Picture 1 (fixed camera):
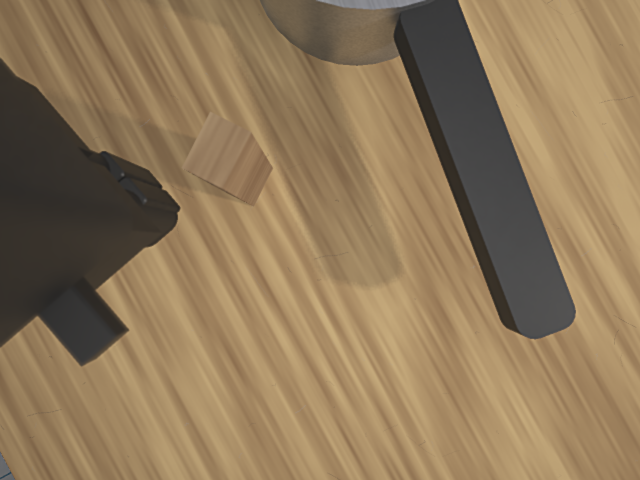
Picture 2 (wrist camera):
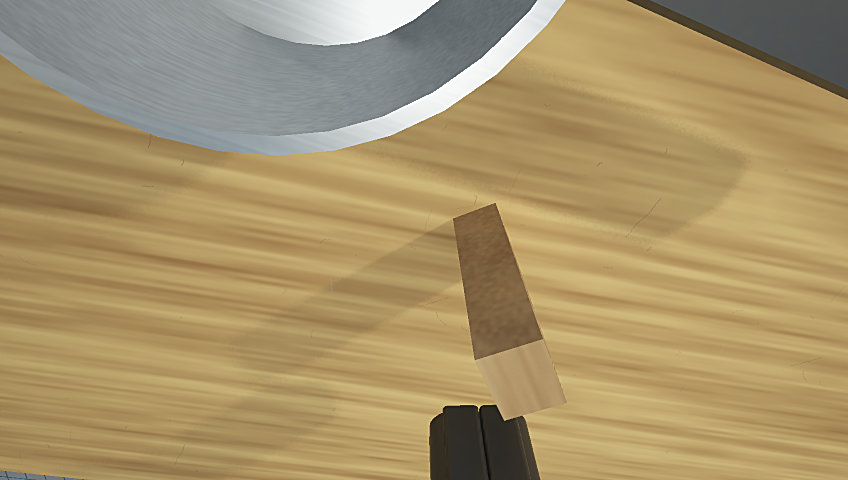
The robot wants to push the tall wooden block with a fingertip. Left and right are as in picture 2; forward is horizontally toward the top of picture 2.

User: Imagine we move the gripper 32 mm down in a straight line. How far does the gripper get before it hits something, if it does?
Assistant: All the way
